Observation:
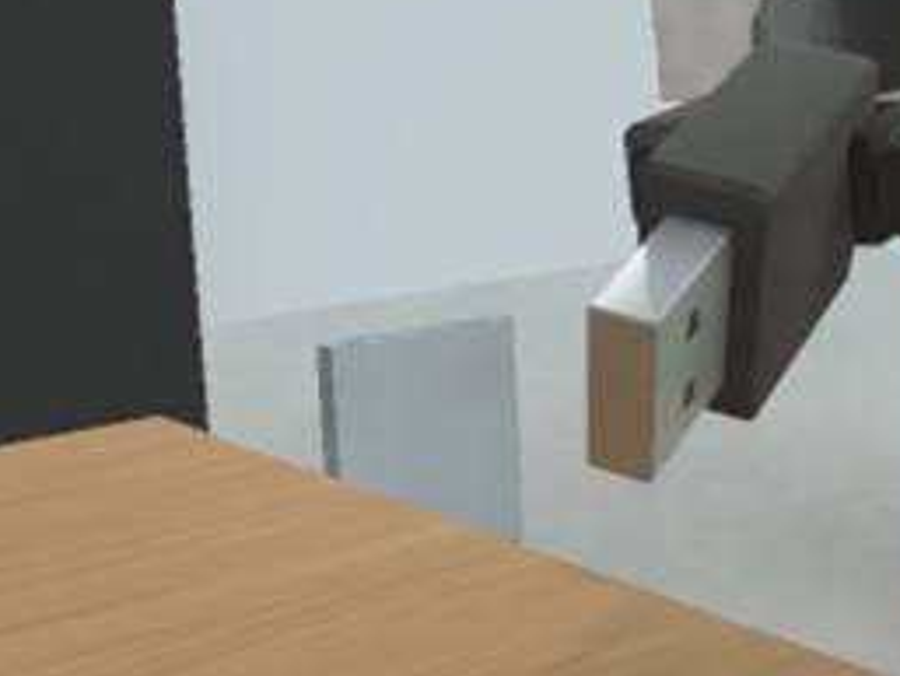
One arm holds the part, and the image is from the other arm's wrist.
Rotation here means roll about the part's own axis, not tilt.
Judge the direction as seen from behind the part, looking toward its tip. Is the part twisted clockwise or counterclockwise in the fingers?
counterclockwise

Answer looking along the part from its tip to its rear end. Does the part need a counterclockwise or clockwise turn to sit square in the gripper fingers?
counterclockwise
